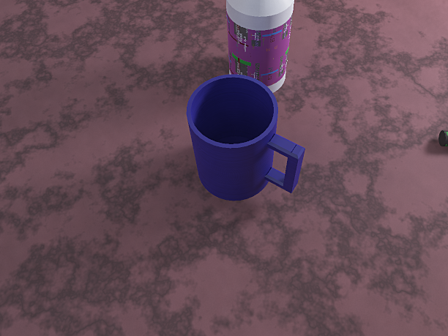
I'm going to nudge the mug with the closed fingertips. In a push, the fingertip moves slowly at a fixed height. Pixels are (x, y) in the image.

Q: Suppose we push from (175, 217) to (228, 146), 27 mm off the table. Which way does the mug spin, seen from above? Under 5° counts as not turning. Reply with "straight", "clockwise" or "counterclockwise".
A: clockwise
